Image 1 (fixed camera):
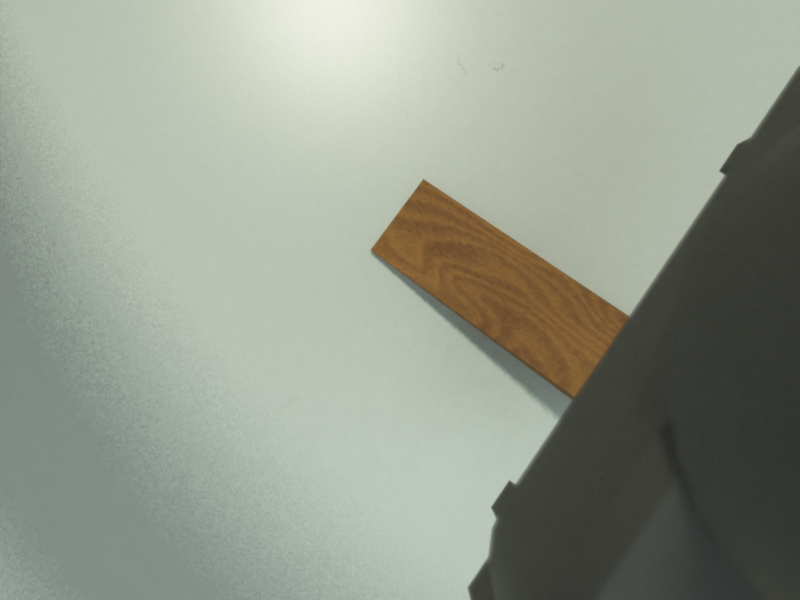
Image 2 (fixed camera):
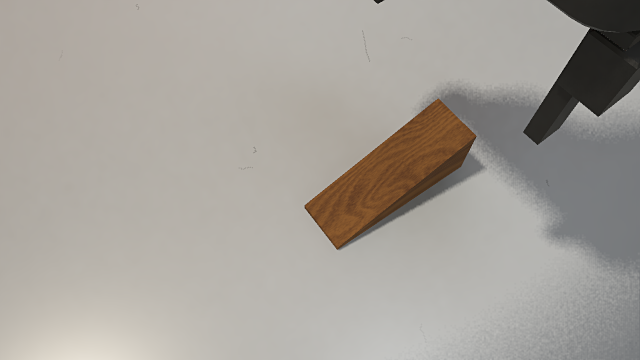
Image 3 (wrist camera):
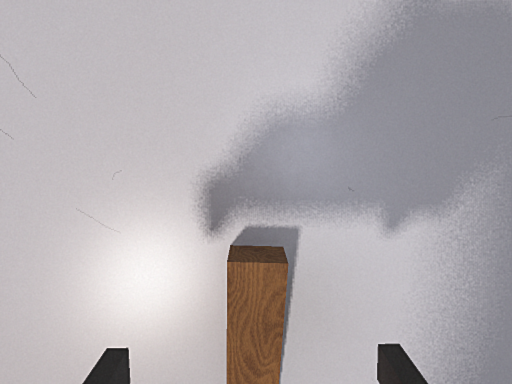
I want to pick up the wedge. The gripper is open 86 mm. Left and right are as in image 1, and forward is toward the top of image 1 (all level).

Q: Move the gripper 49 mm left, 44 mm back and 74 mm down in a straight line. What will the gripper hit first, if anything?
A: The wedge
